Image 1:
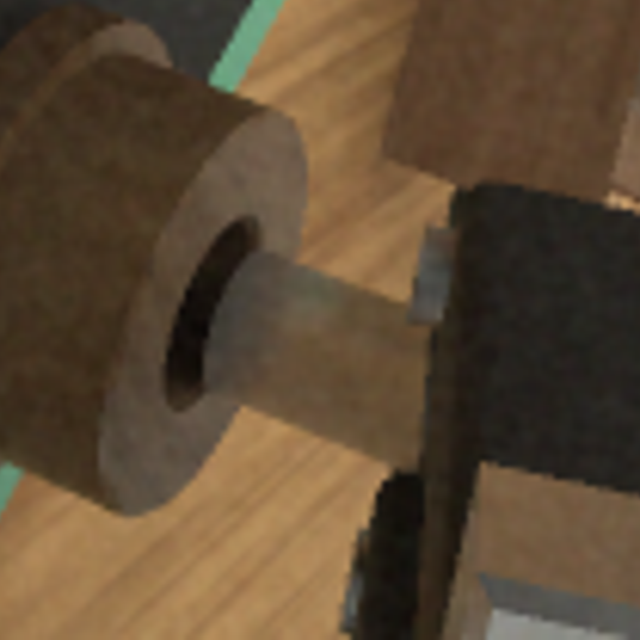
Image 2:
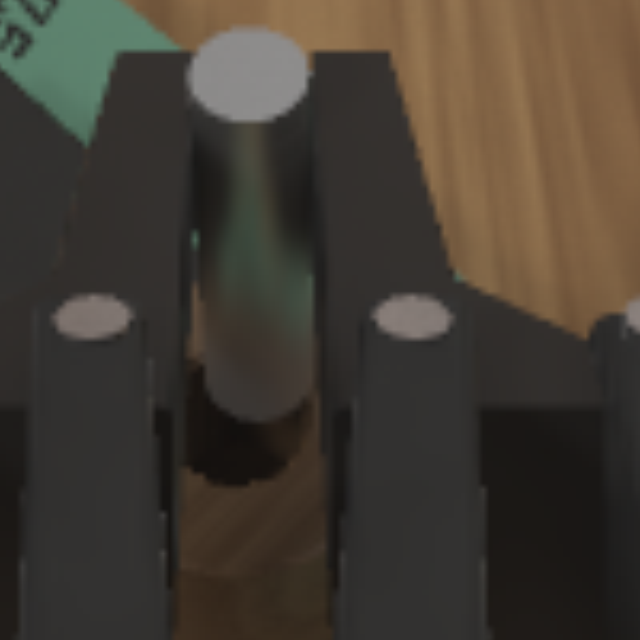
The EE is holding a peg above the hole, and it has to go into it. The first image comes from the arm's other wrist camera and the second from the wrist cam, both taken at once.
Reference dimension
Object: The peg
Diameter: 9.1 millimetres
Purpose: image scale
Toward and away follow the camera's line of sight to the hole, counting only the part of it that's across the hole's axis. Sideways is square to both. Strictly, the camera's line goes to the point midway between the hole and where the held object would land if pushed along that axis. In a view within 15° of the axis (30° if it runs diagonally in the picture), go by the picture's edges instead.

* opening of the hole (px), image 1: (214, 312)
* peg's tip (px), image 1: (238, 321)
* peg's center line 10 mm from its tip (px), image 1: (374, 374)
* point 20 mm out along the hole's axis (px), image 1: (495, 431)
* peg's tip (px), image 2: (259, 368)
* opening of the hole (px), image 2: (236, 413)
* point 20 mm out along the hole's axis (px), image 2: (235, 230)
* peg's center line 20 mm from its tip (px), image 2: (252, 187)
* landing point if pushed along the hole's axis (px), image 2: (259, 370)
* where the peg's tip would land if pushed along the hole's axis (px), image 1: (235, 319)
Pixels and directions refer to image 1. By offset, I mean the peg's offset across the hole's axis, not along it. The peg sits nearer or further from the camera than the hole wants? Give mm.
Further, 4 mm.
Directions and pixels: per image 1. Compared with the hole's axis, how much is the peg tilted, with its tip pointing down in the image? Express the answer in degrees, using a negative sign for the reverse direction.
1
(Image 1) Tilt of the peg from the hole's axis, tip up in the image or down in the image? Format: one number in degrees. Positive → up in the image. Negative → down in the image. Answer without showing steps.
-1
